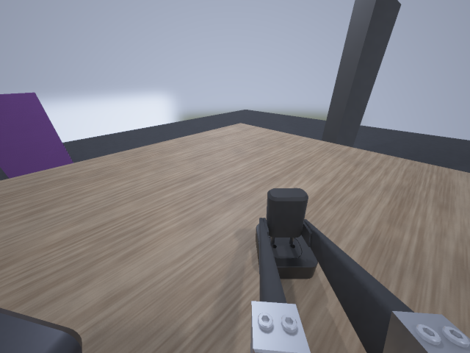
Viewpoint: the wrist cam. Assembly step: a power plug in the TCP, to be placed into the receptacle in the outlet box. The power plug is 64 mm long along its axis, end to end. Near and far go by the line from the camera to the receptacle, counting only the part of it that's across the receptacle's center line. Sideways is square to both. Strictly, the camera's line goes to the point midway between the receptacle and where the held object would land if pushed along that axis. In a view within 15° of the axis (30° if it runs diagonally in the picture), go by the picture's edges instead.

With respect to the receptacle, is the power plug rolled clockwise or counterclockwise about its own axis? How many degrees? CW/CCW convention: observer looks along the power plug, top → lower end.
4° clockwise
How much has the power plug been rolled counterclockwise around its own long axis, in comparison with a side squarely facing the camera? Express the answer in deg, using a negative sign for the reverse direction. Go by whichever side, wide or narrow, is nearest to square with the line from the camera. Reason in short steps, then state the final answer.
Across its lower end, its midline runs from [270, 242] to [292, 243]
Square to the camera, that would run from [270, 240] to [293, 245]
So it's rolled about 15° counterclockwise
So: 15
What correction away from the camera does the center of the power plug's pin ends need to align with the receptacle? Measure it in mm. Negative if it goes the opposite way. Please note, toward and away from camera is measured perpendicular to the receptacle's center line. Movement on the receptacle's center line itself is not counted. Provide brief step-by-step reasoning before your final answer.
Lower end at [281, 242], receptacle at [283, 246]
Gap along the axis ≈ 1.2 mm
Pushed straight in, it lands at [281, 243]
Its miss has a component of 1.9 px farther from the camera
Scale that way ≈ 0.77 px/mm
Offset = 1.9 / 0.77 = 2.5 mm
So: -2.5
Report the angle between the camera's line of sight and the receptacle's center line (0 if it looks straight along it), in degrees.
40
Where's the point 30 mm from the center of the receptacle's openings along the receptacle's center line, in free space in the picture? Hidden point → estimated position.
[287, 225]
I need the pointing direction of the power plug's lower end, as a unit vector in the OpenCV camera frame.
[0.06, 0.87, 0.49]
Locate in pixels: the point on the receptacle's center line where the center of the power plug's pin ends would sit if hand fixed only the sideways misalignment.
[283, 245]
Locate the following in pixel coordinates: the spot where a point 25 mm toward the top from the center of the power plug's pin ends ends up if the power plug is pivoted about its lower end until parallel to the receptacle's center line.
[284, 225]
